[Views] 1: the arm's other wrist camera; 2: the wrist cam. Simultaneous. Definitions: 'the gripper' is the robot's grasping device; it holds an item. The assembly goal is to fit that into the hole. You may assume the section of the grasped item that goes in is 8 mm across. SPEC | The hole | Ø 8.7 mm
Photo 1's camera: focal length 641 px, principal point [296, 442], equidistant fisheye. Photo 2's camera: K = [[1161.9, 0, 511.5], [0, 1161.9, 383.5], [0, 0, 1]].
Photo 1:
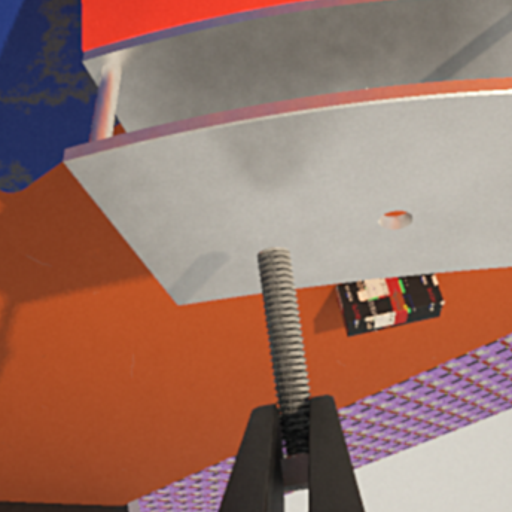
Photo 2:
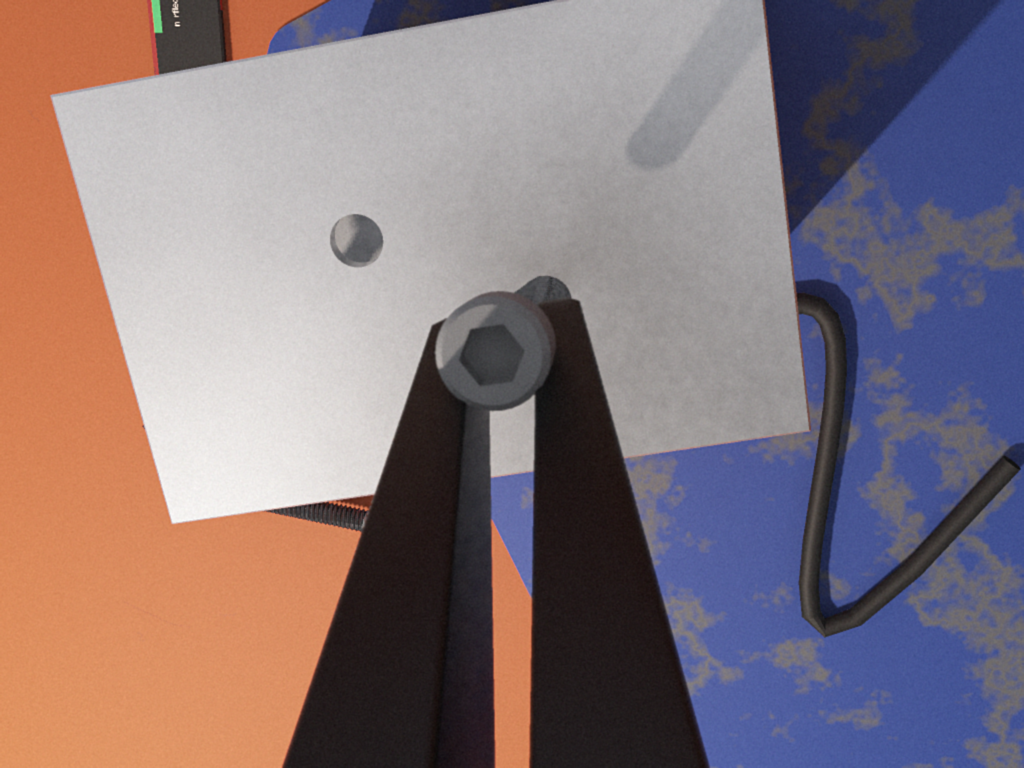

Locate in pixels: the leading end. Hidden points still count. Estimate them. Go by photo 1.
[273, 253]
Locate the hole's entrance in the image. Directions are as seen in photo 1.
[396, 220]
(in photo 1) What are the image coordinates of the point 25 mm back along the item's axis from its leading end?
[287, 356]
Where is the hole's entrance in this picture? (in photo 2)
[356, 240]
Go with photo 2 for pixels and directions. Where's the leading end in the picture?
[546, 301]
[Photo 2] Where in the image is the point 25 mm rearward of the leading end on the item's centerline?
[526, 321]
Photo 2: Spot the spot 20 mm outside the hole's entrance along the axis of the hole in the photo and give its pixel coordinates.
[331, 265]
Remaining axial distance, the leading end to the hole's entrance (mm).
12.7 mm
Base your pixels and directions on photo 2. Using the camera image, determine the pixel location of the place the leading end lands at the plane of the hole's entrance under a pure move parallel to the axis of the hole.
[548, 283]
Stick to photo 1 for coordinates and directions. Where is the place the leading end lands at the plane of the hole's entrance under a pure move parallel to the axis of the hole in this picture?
[271, 209]
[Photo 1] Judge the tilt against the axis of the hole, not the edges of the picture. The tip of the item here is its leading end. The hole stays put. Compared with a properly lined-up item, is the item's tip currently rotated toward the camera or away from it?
The tip is rotated 8° toward the camera.
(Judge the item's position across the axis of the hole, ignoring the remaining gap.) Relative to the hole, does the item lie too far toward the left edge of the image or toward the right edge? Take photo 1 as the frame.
It lies too far toward the left edge.
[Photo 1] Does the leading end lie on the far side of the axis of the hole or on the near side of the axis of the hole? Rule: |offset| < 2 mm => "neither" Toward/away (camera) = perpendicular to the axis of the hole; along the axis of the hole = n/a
near side
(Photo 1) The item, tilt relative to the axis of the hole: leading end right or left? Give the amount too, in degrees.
4 degrees left
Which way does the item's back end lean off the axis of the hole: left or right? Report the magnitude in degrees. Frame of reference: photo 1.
4 degrees right
